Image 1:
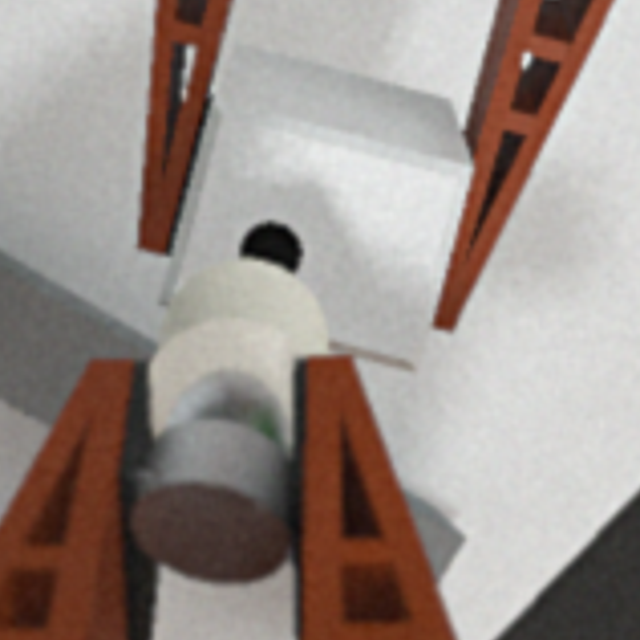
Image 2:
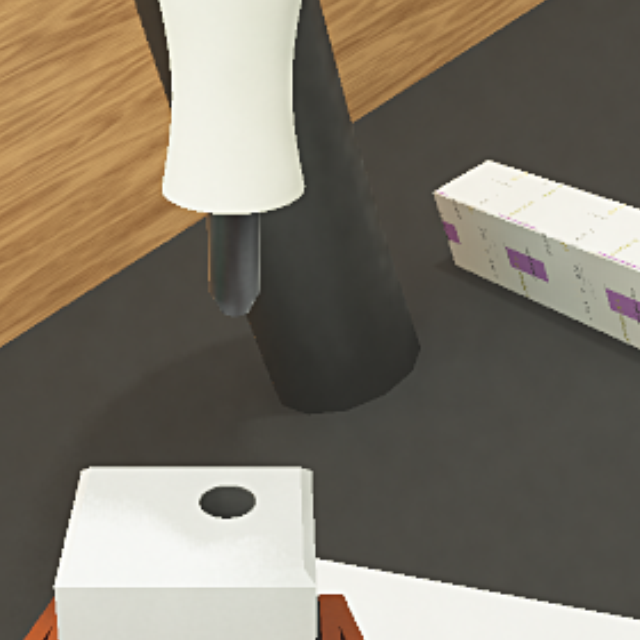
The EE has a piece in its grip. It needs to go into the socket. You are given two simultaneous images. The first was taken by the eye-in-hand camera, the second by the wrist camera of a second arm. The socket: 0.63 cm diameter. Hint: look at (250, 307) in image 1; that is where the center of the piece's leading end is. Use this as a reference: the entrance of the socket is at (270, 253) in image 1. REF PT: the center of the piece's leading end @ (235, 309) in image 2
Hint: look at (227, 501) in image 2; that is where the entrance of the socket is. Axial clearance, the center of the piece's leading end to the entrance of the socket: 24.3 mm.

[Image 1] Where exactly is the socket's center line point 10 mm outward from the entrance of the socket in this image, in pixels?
(267, 274)
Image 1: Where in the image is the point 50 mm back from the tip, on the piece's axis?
(221, 470)
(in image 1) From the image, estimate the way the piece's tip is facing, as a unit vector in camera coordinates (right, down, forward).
[0.00, -0.02, 1.00]
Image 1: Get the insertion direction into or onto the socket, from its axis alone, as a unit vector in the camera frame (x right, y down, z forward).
[0.00, -0.02, 1.00]
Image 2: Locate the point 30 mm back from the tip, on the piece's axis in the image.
(231, 32)
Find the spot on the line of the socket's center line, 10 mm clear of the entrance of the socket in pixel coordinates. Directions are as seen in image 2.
(226, 426)
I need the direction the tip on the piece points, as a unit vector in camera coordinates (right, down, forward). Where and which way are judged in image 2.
[0.00, 0.91, 0.42]
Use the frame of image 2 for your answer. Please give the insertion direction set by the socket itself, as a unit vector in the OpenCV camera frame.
[0.00, 0.91, 0.42]
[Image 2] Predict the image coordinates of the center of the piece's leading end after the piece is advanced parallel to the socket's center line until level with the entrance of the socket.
(237, 500)
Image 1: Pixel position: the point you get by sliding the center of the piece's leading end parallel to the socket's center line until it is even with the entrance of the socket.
(259, 252)
